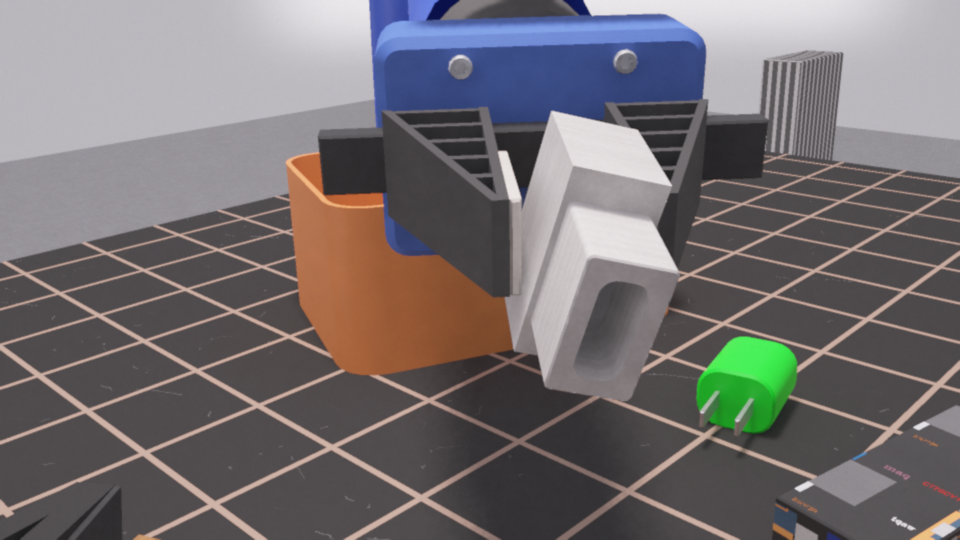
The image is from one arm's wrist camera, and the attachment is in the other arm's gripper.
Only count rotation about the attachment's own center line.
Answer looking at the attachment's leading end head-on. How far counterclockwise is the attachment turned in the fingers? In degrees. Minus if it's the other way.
-15
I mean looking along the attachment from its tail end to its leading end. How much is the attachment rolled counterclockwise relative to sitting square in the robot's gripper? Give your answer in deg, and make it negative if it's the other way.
+15
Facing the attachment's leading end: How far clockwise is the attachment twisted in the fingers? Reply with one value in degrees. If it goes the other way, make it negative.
+15
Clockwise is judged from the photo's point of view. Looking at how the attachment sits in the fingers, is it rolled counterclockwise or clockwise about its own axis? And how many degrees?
15 deg clockwise
